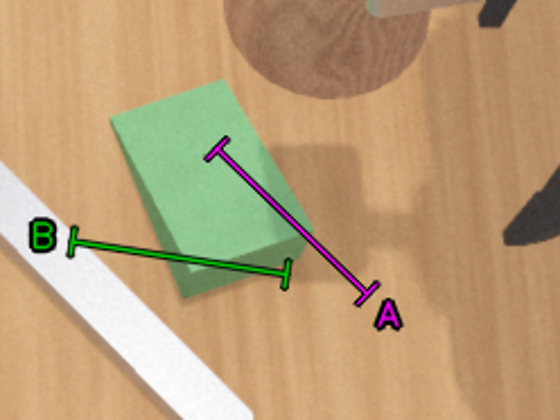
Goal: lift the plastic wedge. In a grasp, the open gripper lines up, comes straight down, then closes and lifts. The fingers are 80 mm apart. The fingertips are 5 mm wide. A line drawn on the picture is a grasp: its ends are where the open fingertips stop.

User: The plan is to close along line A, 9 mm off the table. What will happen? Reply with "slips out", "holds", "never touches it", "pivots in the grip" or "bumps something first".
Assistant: bumps something first
